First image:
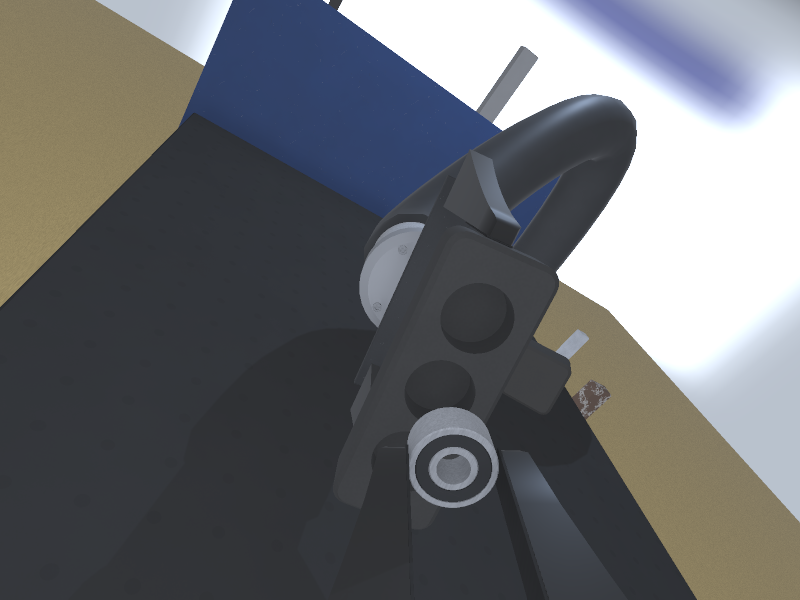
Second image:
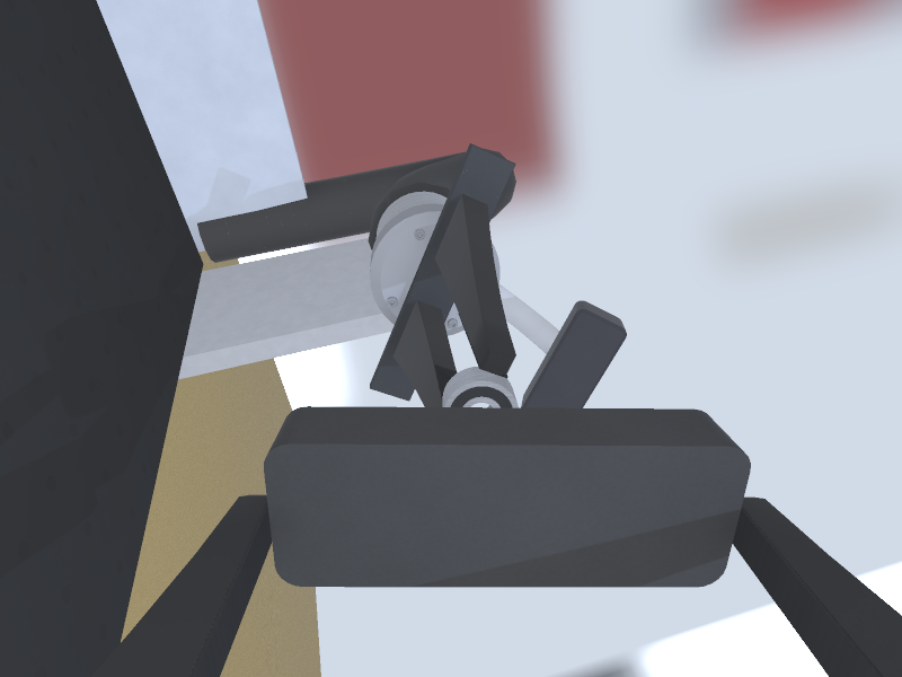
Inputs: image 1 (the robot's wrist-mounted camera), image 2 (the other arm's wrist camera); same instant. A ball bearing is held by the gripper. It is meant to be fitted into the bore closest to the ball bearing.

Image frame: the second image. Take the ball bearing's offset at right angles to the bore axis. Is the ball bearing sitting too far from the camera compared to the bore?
No
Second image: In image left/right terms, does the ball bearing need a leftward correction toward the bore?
No
